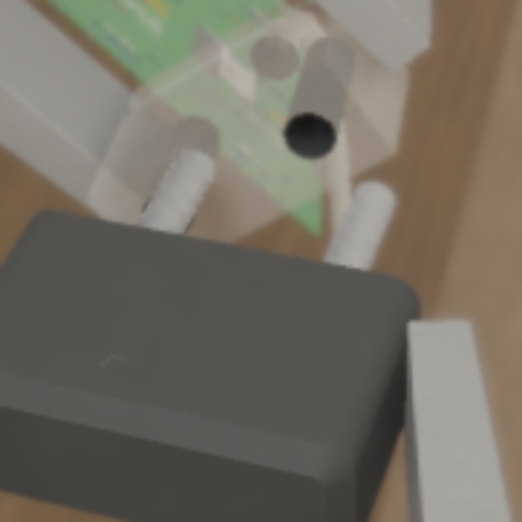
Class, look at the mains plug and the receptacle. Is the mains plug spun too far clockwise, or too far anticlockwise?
clockwise
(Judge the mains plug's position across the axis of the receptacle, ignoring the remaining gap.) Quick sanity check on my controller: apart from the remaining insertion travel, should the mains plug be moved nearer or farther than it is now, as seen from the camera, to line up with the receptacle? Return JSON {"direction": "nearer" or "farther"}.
{"direction": "farther"}
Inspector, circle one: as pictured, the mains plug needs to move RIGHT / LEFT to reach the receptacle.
Left
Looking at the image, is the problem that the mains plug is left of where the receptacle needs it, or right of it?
It's right of it.
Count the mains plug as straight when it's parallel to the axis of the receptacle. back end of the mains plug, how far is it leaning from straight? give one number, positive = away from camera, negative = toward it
+10°
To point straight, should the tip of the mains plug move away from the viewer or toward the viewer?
away
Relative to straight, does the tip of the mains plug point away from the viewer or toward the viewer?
toward
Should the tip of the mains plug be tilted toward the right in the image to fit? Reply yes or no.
no
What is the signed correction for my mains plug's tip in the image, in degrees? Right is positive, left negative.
-8°
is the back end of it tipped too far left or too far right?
left
